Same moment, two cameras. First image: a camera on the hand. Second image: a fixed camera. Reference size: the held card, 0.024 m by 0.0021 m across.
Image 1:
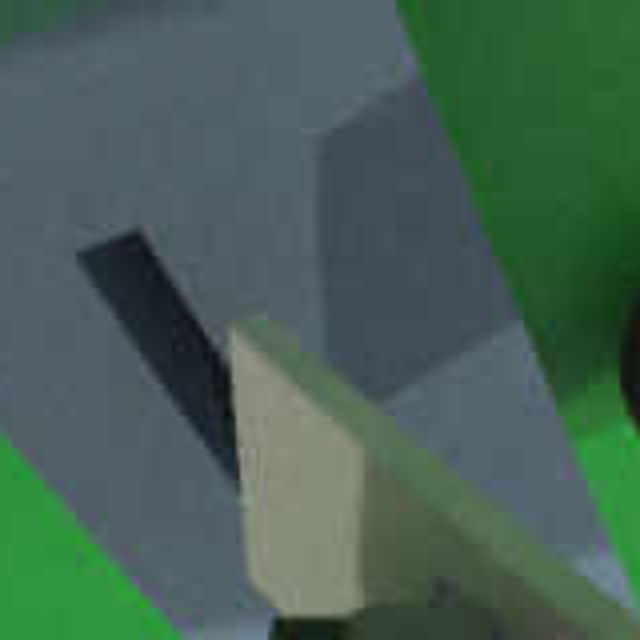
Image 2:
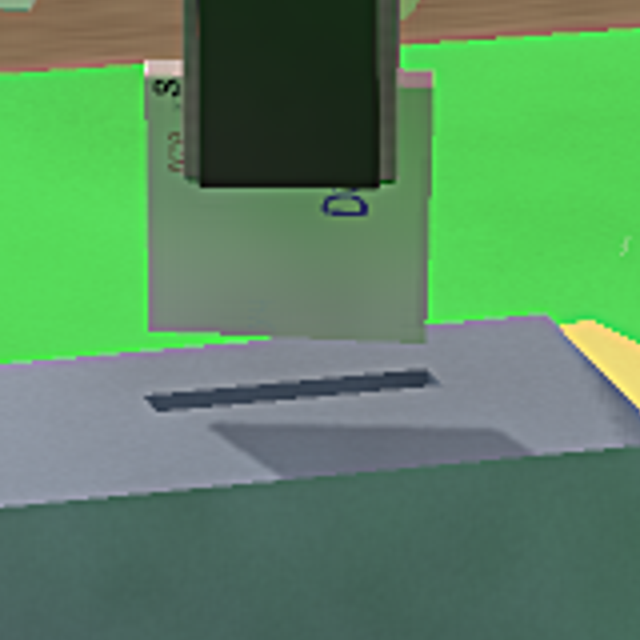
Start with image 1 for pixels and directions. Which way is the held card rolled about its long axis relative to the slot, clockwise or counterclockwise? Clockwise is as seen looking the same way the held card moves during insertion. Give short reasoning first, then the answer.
Across its leading end, its midline runs from (237, 464) to (266, 446)
Matched to the slot, that would run from (238, 467) to (265, 443)
So it's rolled about 19° clockwise
Final answer: clockwise
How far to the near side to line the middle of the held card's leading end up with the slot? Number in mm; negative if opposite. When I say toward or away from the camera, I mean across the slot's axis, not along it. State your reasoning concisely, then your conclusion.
Image 1: leading end at (252, 455), slot at (194, 375)
Image 2: leading end at (287, 330), slot at (292, 390)
Let g be the gap along the axis, d the offset away from image 1's camera, and s the offset to the right in image 1
s ≈ 2.2 mm
In image 1 it looks 5.3 mm out along the axis: 0.76 g + 0.65 d - 0.01 s = 5.3
In image 2 it looks -0.5 mm across the axis (right is positive): -1.0 d + 0.06 s = -0.5
Solving: g = 6.5 mm, d = 0.6 mm
Final answer: +0.6
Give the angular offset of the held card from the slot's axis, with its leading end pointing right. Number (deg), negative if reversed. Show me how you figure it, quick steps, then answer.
Leading end at (252, 455)
10 mm back along its center line: (367, 563)
If it were straight, that would be at (288, 596)
The difference has a component of 86.4 px right
At about 19.06 px/mm, that's 86.4 / 19.06 = 4.5 mm
Its tail end leans asin(4.5 / 10) = 27° that way, so its leading end points left
Final answer: -27
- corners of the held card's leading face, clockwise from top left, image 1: (226, 323), (258, 305), (273, 561), (247, 577)
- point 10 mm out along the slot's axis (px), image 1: (223, 505)
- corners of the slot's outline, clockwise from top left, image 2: (143, 395), (426, 369), (441, 385), (155, 412)
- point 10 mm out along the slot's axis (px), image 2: (292, 283)
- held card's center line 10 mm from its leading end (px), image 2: (287, 252)
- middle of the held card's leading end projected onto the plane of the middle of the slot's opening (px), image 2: (287, 399)
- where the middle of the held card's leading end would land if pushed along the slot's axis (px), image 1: (232, 374)
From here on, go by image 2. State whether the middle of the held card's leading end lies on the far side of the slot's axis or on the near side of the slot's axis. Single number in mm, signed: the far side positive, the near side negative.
-2.3
